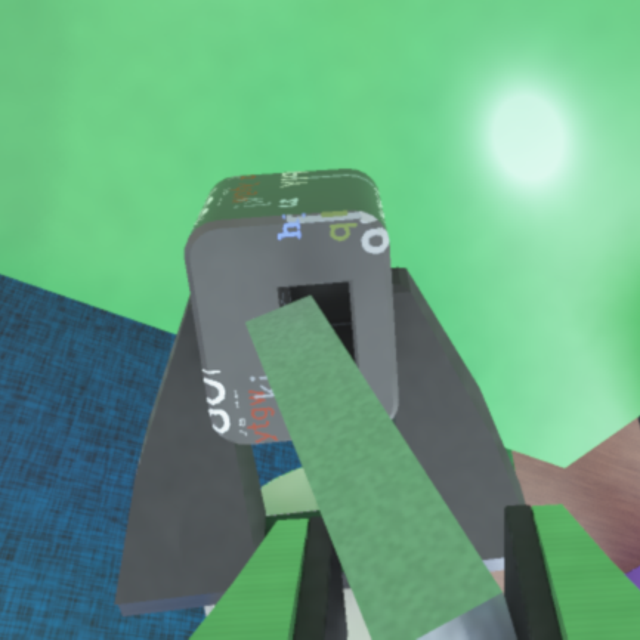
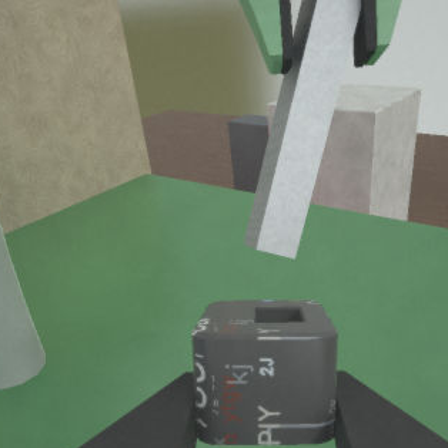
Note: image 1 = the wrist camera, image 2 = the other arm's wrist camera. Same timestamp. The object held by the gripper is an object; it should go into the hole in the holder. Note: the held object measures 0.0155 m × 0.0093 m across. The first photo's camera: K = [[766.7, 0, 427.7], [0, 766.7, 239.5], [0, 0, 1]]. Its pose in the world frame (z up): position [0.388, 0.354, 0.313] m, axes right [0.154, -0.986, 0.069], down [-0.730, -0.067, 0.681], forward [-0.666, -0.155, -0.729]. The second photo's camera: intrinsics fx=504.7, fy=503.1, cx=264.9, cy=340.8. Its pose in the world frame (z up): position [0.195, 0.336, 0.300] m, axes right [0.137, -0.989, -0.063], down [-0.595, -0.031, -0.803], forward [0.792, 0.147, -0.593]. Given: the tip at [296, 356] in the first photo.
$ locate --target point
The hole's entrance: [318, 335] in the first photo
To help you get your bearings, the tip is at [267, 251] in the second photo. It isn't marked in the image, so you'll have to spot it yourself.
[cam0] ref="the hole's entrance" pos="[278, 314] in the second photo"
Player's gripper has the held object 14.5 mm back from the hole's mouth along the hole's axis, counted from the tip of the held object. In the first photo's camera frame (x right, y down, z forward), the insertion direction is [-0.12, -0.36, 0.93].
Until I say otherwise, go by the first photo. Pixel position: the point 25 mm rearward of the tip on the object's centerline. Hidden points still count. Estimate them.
[345, 454]
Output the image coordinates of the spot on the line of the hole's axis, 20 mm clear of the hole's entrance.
[316, 406]
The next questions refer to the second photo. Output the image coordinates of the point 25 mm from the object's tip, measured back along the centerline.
[294, 143]
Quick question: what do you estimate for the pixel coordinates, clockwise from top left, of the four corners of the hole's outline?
[255, 307], [299, 307], [304, 321], [254, 322]
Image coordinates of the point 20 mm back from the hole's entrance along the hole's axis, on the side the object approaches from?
[278, 228]
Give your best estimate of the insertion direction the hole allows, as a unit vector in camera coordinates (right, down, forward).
[0.01, 0.97, 0.25]
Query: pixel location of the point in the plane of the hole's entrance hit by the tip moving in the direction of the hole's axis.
[268, 310]
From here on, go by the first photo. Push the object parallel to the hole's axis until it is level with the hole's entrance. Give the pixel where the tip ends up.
[300, 309]
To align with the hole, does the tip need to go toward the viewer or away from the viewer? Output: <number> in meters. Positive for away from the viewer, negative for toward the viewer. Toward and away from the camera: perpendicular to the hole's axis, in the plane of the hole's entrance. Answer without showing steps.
0.004
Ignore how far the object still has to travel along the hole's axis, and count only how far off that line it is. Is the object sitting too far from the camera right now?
No
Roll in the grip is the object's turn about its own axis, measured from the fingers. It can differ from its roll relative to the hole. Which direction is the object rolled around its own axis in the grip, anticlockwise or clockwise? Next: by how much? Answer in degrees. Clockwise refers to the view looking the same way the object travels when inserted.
13° anticlockwise
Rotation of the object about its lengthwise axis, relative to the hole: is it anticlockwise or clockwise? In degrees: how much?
13° anticlockwise
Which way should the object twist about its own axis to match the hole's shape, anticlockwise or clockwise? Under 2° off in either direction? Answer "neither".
clockwise
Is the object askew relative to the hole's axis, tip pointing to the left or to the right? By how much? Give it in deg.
14° left
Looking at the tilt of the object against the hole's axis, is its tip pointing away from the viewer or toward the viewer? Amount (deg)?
4° away
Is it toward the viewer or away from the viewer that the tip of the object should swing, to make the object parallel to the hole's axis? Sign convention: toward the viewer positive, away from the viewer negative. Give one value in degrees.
4
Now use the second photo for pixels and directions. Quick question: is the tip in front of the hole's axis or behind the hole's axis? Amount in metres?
0.005 m behind
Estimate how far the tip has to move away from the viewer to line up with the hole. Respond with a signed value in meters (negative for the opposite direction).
-0.005
